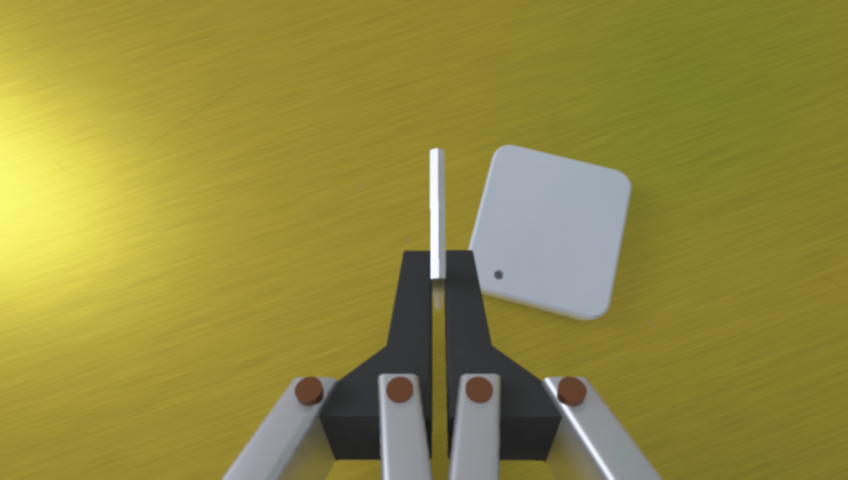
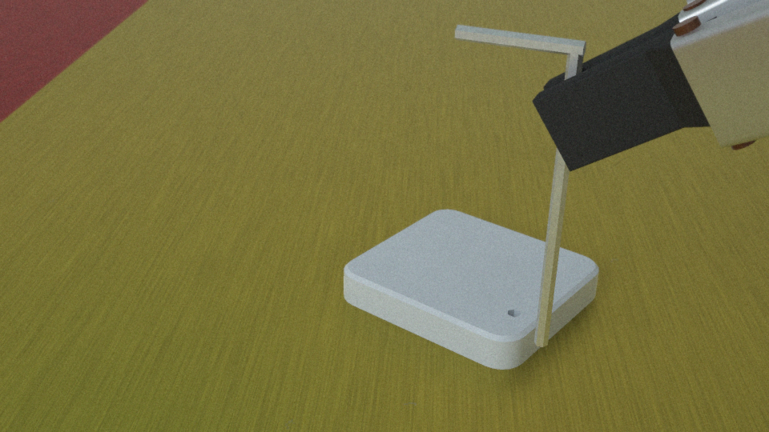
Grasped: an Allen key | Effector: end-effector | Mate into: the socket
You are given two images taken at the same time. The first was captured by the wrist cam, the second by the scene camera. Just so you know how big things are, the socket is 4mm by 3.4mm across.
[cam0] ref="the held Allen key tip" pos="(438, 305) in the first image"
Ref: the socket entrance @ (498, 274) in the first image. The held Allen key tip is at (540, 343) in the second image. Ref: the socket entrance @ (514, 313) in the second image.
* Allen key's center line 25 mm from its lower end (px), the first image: (438, 297)
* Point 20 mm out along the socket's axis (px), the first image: (506, 265)
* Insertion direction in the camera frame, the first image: [0.03, 0.23, 0.97]
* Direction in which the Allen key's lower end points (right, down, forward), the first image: [0.03, 0.23, 0.97]
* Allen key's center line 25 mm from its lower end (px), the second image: (551, 253)
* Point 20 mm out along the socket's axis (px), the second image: (520, 248)
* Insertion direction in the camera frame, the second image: [-0.02, 0.89, 0.46]
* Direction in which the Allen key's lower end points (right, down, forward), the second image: [-0.02, 0.89, 0.46]
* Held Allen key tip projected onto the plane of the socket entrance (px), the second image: (537, 370)
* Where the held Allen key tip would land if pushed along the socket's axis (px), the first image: (438, 307)
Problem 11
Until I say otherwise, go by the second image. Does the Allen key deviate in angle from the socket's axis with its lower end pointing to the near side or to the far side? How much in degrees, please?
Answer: 0 deg
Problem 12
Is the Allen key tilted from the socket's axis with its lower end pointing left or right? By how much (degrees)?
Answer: 0 deg
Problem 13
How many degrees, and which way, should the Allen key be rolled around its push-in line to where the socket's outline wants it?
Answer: 16° clockwise.
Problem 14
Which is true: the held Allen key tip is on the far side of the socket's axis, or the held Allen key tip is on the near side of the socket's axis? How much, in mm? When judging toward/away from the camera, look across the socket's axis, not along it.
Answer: 24.7 mm to the near side
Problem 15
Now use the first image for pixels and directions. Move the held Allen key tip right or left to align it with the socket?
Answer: Right
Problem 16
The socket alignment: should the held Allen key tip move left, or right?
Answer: Right
